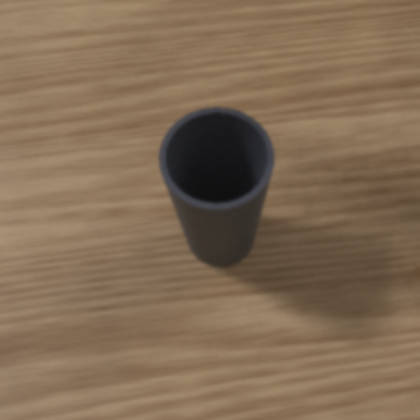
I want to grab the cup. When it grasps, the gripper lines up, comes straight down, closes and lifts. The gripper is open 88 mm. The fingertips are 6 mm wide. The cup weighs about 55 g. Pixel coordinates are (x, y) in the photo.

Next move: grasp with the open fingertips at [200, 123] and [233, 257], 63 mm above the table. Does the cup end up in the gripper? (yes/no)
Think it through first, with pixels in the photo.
Way in: clear.
The fingers overlap it by 40 mm from their tips.
Width at the pads: 58 mm
Once gripped, the pads press on it about 5° from head-on.
Weight: about 55 g
Center of mass: [219, 200], 1 mm horizontally from the middle of where it's gripped
The pads can hold that.
Answer: yes
